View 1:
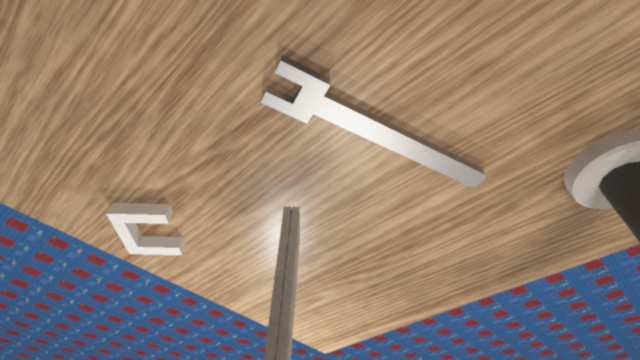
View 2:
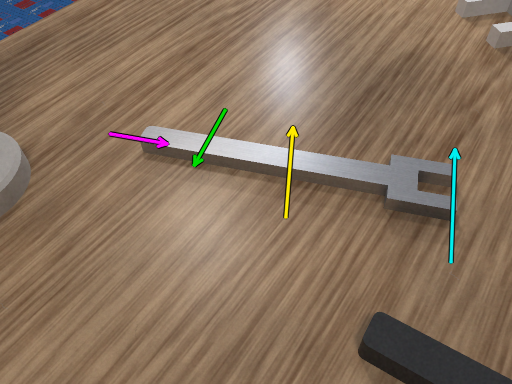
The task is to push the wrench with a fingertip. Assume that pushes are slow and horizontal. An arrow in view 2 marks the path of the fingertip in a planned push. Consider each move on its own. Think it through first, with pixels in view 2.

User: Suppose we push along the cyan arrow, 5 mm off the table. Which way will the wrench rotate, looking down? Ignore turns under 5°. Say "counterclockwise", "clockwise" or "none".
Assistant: Center of mass: (302, 165)
Path: (451, 262) to (455, 149)
Looking along the push, its line passes 105 mm right of the center of mass.
Pushing on the right turns it counterclockwise.
Answer: counterclockwise

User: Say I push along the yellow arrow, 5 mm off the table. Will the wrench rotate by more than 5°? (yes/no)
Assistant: Center of mass: (302, 165)
Path: (285, 217) to (293, 127)
Looking along the push, its line passes 9 mm left of the center of mass.
Pushing on the left turns it clockwise.
Answer: yes
